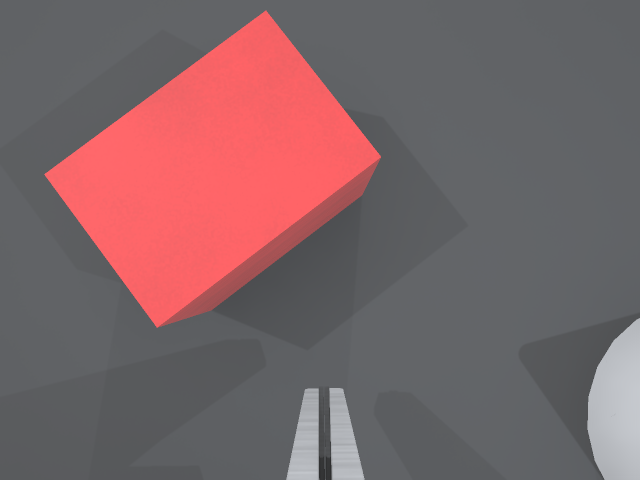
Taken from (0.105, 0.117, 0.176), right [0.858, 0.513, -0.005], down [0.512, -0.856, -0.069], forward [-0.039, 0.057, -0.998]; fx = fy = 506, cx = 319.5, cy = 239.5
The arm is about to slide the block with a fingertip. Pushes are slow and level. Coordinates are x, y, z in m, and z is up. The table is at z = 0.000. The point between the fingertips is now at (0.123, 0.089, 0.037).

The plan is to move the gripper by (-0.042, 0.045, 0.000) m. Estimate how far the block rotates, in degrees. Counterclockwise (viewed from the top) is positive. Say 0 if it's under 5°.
23
